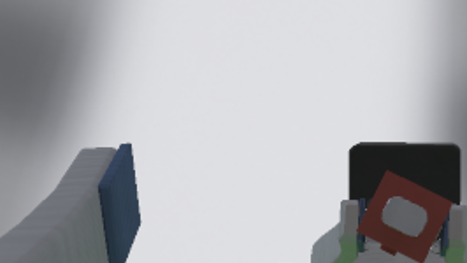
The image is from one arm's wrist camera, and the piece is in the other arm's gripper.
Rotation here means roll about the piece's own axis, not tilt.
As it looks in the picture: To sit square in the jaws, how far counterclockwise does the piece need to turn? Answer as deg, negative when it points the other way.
24
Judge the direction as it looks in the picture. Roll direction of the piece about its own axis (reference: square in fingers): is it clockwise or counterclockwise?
Clockwise
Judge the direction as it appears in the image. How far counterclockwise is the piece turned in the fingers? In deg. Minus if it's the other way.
-24
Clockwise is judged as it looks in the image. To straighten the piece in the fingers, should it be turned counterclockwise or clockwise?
Counterclockwise
